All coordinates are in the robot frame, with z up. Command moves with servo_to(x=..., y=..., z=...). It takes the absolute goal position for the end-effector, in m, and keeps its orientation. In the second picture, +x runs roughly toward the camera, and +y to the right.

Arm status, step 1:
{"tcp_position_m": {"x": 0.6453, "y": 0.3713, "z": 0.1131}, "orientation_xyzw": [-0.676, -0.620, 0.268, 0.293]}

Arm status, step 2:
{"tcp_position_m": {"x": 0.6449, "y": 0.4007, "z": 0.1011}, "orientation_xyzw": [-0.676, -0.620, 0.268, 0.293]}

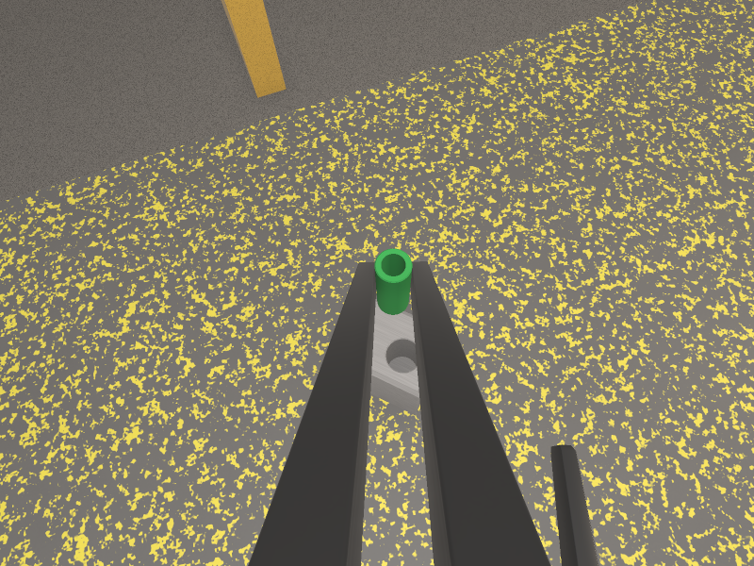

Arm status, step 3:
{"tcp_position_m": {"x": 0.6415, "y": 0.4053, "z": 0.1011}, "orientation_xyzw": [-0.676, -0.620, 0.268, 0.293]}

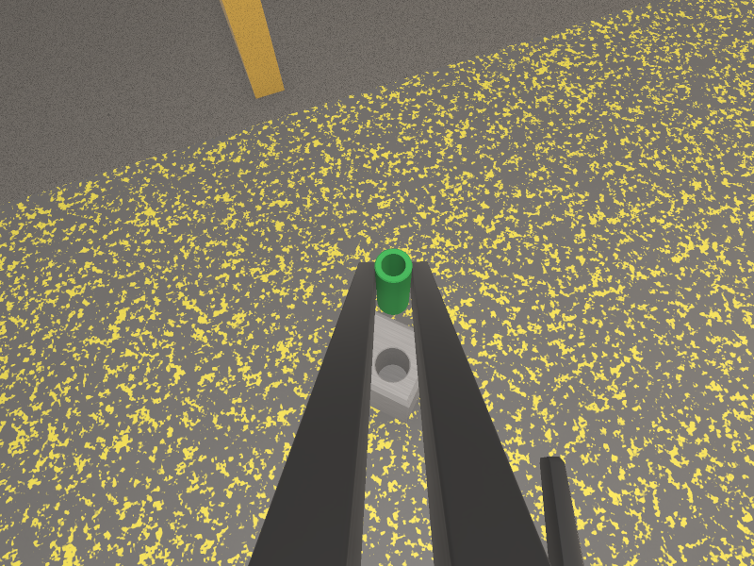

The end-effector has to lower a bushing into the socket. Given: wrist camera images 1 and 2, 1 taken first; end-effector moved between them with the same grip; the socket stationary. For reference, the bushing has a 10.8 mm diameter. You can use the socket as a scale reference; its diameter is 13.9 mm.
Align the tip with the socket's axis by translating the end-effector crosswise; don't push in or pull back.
servo_to(x=0.6536, y=0.4039, z=0.1011)
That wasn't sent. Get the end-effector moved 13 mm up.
servo_to(x=0.6415, y=0.4053, z=0.1141)
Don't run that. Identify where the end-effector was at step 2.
{"x": 0.6449, "y": 0.4007, "z": 0.1011}
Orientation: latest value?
[-0.676, -0.620, 0.268, 0.293]
